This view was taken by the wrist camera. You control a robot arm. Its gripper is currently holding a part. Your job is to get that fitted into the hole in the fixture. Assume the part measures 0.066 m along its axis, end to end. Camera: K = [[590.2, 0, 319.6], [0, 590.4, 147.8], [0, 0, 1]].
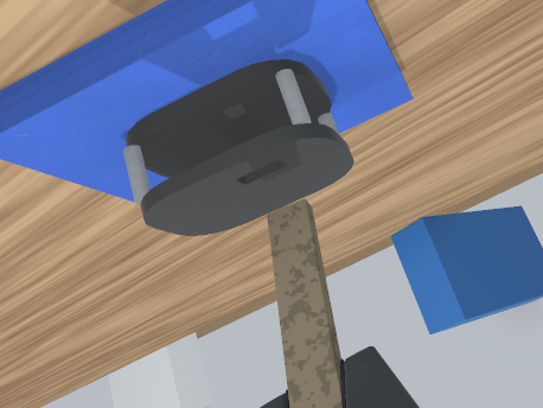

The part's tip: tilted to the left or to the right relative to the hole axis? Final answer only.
Right
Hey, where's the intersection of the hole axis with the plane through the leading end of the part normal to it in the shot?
[274, 211]
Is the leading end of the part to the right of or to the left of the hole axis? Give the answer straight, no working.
Right
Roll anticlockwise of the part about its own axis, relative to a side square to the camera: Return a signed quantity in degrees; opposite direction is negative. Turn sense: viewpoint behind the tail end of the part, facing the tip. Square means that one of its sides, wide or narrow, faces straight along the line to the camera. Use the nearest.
+21
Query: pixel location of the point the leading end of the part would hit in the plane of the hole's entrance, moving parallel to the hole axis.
[276, 173]
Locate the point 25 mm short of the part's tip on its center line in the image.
[301, 286]
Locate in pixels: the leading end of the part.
[289, 210]
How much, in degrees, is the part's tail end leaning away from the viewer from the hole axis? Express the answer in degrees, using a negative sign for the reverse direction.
-23
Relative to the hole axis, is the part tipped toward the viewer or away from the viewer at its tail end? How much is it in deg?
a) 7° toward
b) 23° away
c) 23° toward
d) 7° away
c
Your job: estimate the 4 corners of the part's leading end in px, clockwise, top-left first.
[266, 214], [304, 197], [312, 207], [274, 223]
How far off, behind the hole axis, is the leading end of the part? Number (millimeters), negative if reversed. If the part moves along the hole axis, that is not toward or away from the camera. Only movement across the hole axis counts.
+4.3
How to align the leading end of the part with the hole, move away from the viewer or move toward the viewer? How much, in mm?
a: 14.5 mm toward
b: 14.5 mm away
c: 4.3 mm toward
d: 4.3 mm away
c
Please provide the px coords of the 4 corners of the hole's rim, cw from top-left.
[235, 179], [278, 159], [287, 165], [245, 185]
